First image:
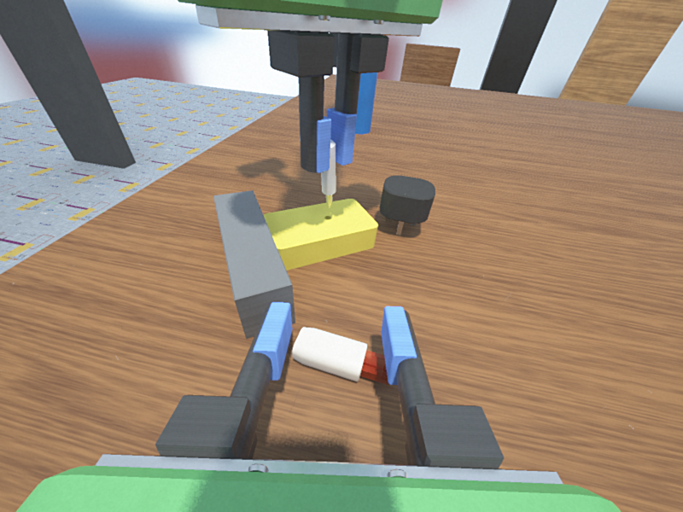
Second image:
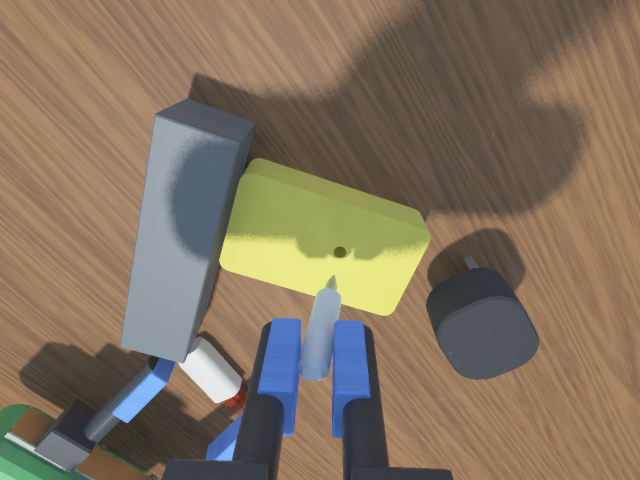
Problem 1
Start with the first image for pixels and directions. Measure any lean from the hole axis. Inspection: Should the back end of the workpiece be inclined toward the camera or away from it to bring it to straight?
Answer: The back end should be inclined 7° away from the camera.
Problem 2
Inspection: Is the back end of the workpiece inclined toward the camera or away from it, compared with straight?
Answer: The back end is inclined 7° toward the camera.
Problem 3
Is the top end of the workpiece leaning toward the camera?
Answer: Yes
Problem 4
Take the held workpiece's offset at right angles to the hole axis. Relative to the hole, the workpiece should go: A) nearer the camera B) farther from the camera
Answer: B
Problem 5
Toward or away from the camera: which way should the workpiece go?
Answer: Away from the camera
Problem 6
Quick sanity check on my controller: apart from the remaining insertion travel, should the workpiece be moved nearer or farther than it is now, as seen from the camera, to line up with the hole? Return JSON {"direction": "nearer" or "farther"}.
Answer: {"direction": "farther"}
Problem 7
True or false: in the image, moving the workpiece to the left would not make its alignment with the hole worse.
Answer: True
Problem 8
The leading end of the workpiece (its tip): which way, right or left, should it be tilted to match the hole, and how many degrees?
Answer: Left, 3°
